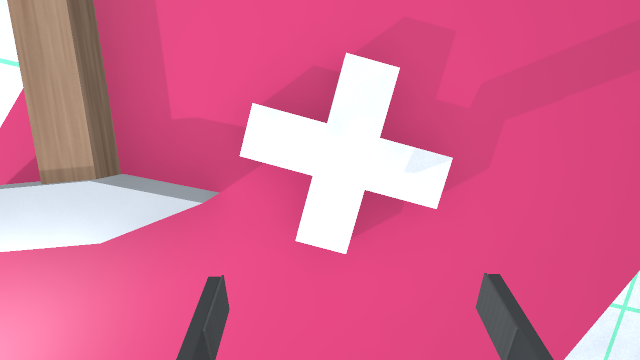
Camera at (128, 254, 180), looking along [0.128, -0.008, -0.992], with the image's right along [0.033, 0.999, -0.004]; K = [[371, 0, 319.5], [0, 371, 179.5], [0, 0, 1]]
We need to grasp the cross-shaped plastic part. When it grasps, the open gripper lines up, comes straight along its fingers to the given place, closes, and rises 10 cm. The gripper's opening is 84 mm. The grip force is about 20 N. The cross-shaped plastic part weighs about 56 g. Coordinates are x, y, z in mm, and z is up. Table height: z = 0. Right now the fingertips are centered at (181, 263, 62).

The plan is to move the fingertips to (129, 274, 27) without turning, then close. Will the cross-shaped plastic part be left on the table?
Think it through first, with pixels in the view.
Open fingertips: (267, 132) and (472, 130)
Their height above the table: 27 mm
Way in: clear.
Between the pads: nothing. They close 7 mm short of it.
Answer: Yes
